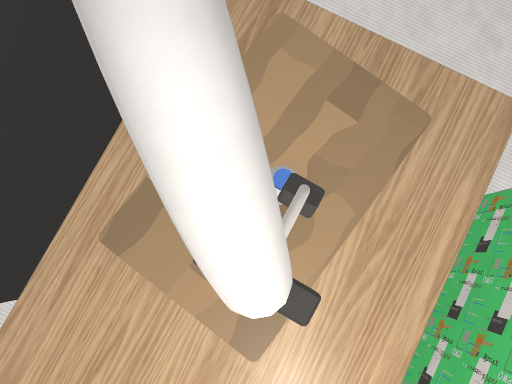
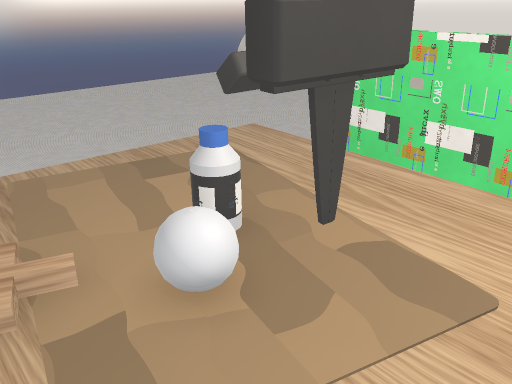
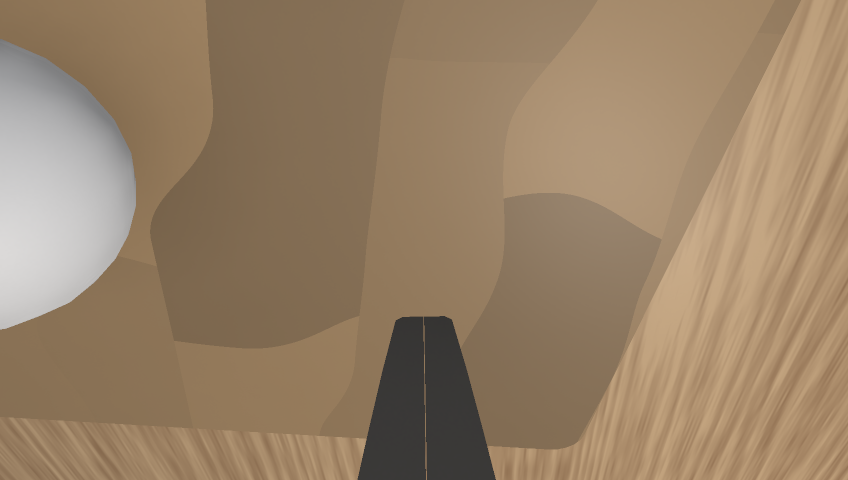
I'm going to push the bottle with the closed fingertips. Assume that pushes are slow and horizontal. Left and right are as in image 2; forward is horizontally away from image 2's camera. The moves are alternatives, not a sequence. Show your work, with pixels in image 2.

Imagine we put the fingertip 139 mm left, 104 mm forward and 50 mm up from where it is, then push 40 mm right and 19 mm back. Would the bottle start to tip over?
Center of mass: (216, 184)
Path: (176, 134) to (214, 139)
The push is 91 mm up, and the edge of the base is 25 mm past the center of mass.
Tipping takes table friction over about 0.3, and most tables have more.
Answer: Yes.

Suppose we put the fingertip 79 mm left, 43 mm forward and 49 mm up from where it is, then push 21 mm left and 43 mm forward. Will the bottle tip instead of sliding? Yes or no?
Center of mass: (216, 184)
Path: (233, 153) to (213, 140)
The push is 90 mm up, and the edge of the base is 25 mm past the center of mass.
Tipping takes table friction over about 0.3, and most tables have more.
Answer: Yes

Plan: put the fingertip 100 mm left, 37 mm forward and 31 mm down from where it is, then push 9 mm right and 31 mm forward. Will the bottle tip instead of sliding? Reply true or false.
Center of mass: (216, 184)
Path: (214, 237) to (225, 222)
The push is 10 mm up, and the edge of the base is 25 mm past the center of mass.
Tipping takes table friction over about 2.5, and most tables have less.
Answer: false
